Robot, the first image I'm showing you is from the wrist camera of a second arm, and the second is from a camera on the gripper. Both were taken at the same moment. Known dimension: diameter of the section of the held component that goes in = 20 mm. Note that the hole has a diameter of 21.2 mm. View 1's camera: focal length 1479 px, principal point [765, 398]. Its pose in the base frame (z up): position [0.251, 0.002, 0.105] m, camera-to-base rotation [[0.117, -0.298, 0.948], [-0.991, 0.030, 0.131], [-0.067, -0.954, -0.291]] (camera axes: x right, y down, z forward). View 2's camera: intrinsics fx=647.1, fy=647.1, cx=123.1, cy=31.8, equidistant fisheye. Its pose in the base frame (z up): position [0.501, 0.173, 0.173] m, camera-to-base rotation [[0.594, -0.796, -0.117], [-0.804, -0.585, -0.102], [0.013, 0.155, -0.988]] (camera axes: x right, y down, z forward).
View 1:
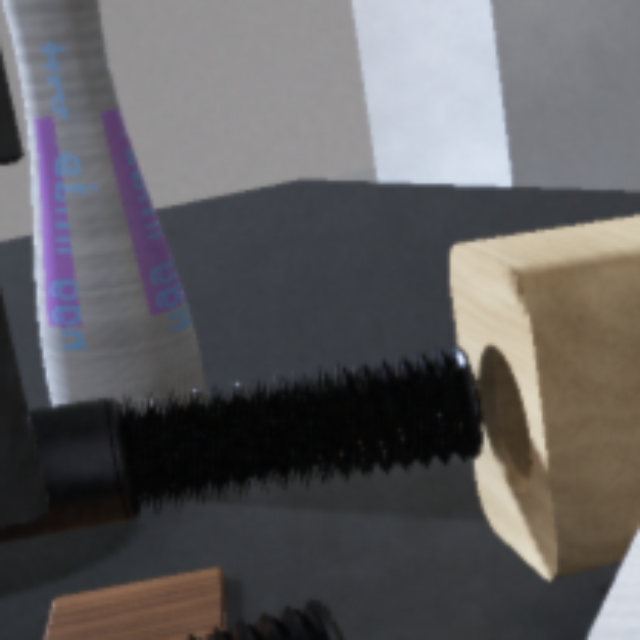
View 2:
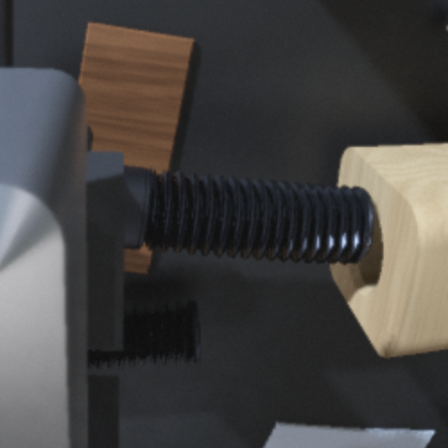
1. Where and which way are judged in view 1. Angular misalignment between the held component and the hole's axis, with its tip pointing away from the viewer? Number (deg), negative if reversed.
-6

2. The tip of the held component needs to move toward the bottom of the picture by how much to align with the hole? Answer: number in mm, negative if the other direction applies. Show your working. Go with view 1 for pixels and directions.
Tip at [470, 401], hole at [504, 419]
Gap along the axis ≈ 3.1 mm
Pushed straight in, it lands at [488, 398]
Its miss has a component of 24.1 px toward the top of the picture
Scale that way ≈ 6.0 px/mm
Offset = 24.1 / 6.0 = 4.0 mm
Final answer: 4.0

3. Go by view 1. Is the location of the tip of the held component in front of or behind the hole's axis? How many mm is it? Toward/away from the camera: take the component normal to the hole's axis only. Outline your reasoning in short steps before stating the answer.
View 1: tip at [470, 401], hole at [504, 419]
View 2: tip at [359, 225], hole at [363, 247]
Let g be the gap along the axis, d the offset away from view 1's camera, and s the offset downward in view 1
s ≈ -4.0 mm
In view 1 it looks 4.8 mm out along the axis: 0.96 g + 0.28 d = 4.8
In view 2 it looks -5.5 mm across the axis (down is positive): -0.98 d - 0.2 s = -5.5
Solving: g = 3.1 mm, d = 6.4 mm
Final answer: behind, 6.4 mm

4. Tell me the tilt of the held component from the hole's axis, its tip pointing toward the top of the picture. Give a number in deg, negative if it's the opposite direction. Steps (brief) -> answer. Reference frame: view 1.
Tip at [470, 401]
50 mm back along its center line: [152, 453]
If it were straight, that would be at [155, 466]
The difference has a component of 13.7 px toward the top of the picture
At about 6.48 px/mm, that's 13.7 / 6.48 = 2.1 mm
Its tail end leans asin(2.1 / 50) = 2° that way, so its tip points toward the bottom of the picture
Final answer: -2

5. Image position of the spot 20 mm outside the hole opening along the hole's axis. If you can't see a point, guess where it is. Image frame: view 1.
[384, 444]

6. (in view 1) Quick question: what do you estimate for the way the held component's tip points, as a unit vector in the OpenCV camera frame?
[0.93, -0.16, 0.34]

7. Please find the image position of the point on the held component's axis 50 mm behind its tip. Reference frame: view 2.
[160, 210]

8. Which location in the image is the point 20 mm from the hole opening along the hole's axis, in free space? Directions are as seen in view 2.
[289, 252]

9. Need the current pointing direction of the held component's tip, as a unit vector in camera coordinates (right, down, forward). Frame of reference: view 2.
[0.99, 0.13, 0.04]

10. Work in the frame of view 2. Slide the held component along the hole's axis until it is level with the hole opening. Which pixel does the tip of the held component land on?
[370, 225]
